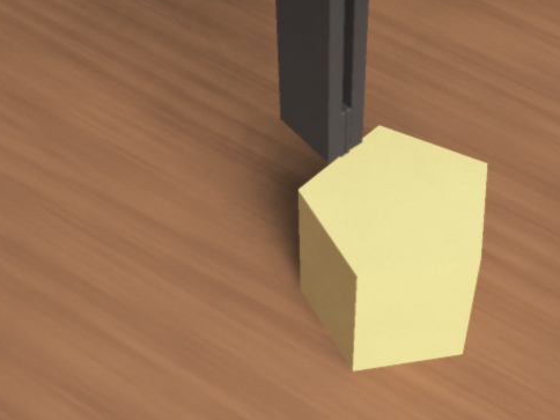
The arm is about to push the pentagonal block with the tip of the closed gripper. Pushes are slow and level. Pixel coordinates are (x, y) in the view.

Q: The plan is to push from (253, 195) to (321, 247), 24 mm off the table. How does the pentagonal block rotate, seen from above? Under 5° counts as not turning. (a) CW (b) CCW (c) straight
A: b

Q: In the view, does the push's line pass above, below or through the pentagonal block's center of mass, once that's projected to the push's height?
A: Below it

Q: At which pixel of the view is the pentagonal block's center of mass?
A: (395, 253)

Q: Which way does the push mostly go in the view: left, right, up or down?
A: right
